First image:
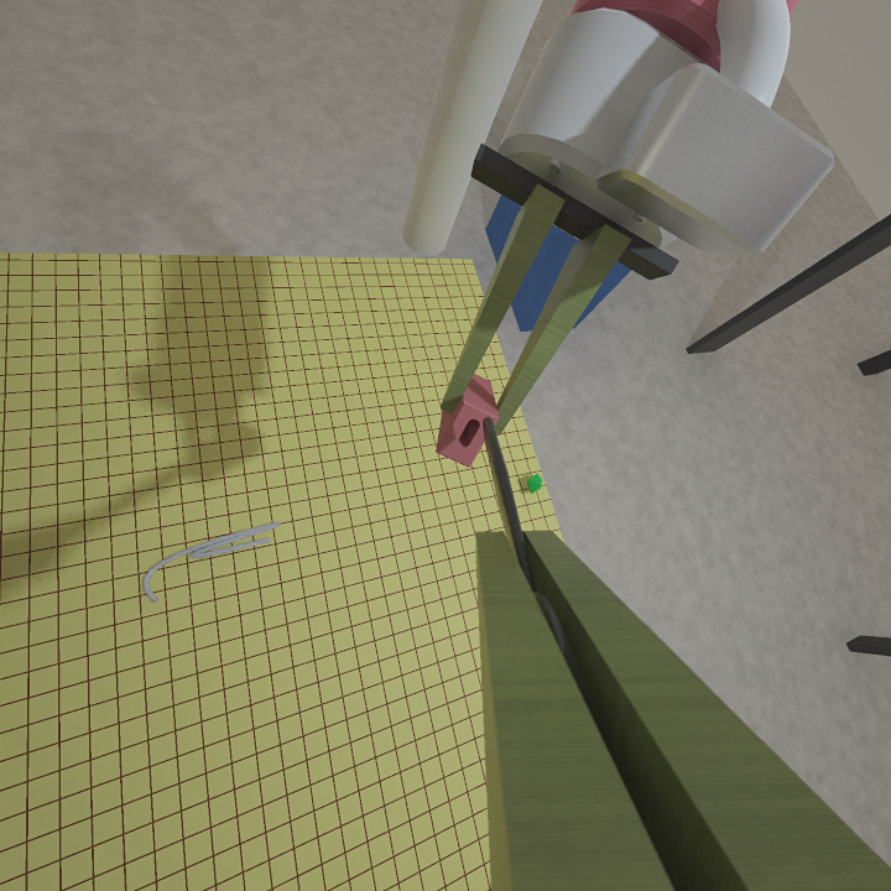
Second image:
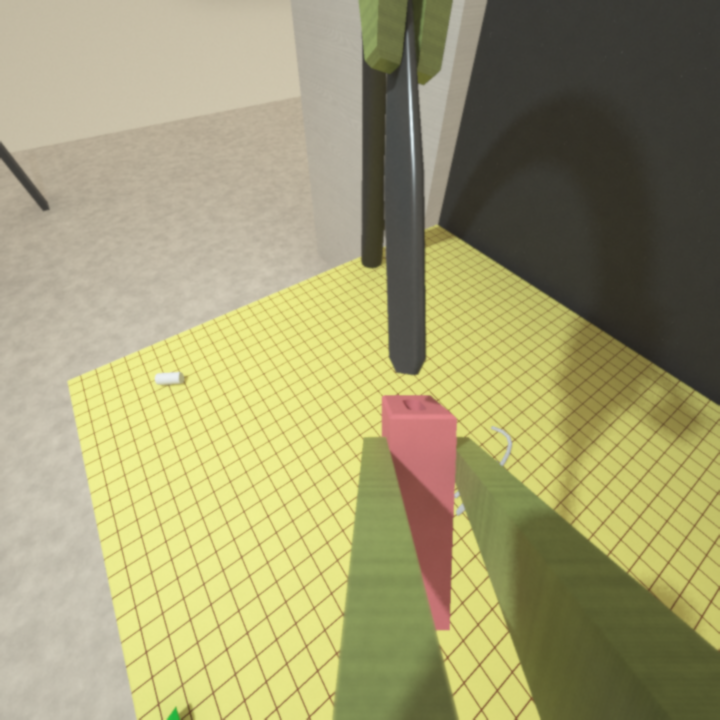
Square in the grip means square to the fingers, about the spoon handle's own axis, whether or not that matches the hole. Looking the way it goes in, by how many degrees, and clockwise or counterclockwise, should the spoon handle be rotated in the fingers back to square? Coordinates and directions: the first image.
It should be rotated 7° clockwise back to square.

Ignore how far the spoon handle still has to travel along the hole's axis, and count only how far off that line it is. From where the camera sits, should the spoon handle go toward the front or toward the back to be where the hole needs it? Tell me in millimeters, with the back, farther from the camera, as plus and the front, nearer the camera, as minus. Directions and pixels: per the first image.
+5.6 mm

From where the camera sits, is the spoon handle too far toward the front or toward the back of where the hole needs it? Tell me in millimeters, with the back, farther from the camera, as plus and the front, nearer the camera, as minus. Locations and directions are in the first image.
-5.6 mm

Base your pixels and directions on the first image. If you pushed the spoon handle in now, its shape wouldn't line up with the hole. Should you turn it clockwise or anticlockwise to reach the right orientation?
Turn it clockwise.

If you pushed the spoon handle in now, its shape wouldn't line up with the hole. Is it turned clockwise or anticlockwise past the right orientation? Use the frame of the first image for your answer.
It's turned anticlockwise past it.

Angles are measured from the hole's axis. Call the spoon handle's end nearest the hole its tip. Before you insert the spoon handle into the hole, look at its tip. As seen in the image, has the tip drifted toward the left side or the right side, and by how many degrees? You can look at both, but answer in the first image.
The left side, 2 degrees

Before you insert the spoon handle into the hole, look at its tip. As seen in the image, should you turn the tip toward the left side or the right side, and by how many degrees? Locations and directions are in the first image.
The right side, 2 degrees

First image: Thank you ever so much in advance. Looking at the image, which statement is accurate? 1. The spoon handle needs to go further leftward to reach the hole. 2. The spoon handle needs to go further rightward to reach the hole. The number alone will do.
1

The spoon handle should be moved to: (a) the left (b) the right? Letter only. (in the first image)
a

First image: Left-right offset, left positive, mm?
-7.7 mm
